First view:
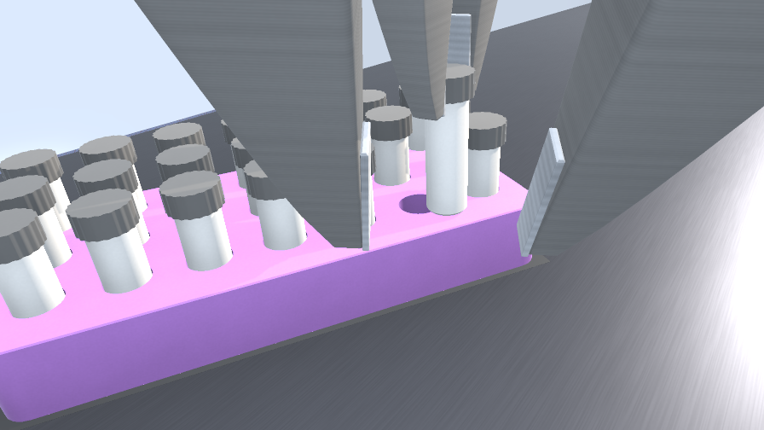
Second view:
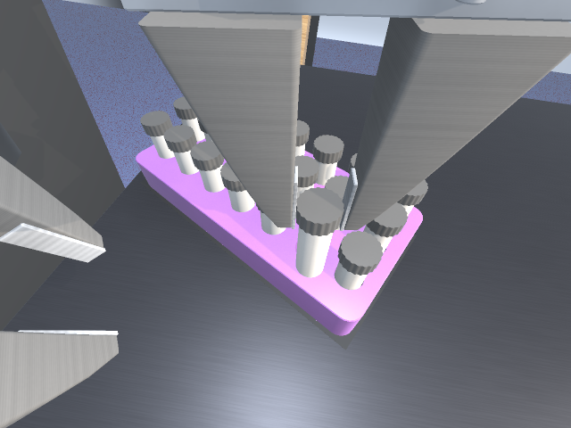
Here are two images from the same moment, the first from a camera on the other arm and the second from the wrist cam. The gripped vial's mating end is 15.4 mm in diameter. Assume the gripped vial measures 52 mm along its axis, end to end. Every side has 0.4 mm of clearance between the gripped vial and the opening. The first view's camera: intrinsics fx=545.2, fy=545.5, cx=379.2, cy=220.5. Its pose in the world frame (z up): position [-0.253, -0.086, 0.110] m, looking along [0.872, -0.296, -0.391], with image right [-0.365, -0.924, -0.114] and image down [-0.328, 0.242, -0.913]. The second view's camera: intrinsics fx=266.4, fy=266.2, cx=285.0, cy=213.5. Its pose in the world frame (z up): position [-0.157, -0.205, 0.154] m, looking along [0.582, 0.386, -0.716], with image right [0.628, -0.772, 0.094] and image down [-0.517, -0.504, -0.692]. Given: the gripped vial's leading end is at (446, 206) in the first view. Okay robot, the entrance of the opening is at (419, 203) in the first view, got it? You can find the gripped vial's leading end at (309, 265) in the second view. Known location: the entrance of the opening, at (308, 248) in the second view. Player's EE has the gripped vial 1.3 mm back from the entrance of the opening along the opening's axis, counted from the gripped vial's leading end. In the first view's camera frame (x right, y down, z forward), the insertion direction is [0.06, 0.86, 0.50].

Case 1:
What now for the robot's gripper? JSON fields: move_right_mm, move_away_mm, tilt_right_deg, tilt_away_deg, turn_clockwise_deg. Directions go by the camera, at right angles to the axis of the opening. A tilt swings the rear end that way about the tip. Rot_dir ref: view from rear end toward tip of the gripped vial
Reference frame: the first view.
{"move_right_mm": -10.6, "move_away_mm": 5.3, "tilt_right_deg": 0, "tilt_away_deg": 0, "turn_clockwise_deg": 0}
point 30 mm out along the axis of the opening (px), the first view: (416, 131)
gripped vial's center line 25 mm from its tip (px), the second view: (313, 241)
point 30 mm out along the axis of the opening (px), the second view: (313, 216)
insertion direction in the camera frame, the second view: [-0.01, 0.62, 0.79]
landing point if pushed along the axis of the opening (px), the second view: (309, 266)
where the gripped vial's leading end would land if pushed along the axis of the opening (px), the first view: (446, 209)

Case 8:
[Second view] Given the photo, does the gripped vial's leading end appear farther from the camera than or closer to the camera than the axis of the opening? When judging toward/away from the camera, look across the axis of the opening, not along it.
closer

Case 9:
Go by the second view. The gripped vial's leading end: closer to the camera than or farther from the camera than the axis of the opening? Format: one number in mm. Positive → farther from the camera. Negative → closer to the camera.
-11.7
